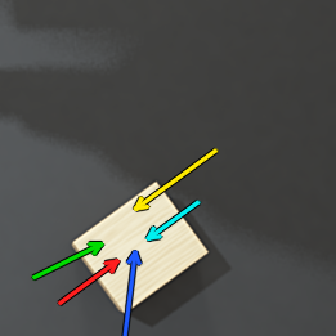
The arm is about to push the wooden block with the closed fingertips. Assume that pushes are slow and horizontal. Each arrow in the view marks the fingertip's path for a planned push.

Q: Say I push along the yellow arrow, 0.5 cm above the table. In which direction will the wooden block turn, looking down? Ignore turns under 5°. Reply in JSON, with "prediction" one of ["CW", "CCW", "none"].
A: {"prediction": "CCW"}
